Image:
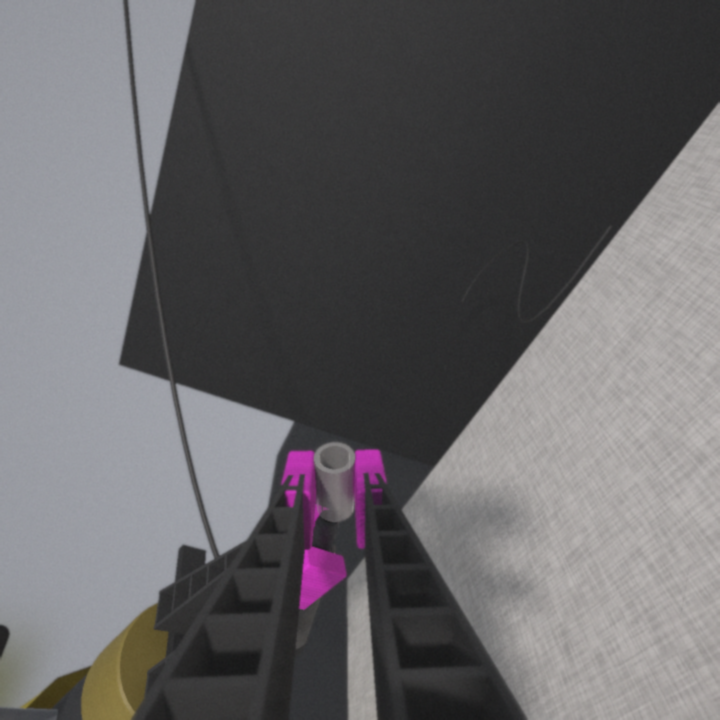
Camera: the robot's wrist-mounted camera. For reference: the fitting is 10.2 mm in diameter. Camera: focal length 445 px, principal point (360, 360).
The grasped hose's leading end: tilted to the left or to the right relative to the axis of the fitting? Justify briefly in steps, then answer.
Leading end at (335, 506)
20 mm back along its center line: (334, 470)
If it were straight, that would be at (346, 469)
The difference has a component of 11.0 px to the left
At about 2.85 px/mm, that's 11.0 / 2.85 = 3.9 mm
Its back end leans asin(3.9 / 20) = 11° that way, so its leading end points to the right
=> right
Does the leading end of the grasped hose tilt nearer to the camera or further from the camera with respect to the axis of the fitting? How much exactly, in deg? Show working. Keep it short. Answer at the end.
Leading end at (335, 506)
20 mm back along its center line: (334, 470)
If it were straight, that would be at (346, 469)
The difference has a component of 2.9 px nearer to the camera
At about 2.12 px/mm, that's 2.9 / 2.12 = 1.4 mm
Its back end leans asin(1.4 / 20) = 4° that way, so its leading end points further from the camera
=> further, 4°
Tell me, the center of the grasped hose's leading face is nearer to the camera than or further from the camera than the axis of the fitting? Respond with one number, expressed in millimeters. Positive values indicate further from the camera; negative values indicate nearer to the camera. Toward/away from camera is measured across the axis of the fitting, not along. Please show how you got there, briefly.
Leading end at (335, 506), fitting at (329, 517)
Gap along the axis ≈ 15.4 mm
Pushed straight on, it lands at (328, 531)
Its miss has a component of 13.4 px nearer to the camera
Scale that way ≈ 2.12 px/mm
Offset = 13.4 / 2.12 = 6.3 mm
=> -6.3
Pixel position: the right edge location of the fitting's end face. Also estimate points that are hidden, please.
(338, 520)
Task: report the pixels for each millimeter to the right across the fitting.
2.5
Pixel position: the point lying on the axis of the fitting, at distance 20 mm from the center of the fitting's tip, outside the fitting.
(338, 484)
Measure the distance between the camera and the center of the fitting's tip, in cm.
19.2 cm
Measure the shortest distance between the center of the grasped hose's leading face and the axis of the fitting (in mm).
6.4 mm
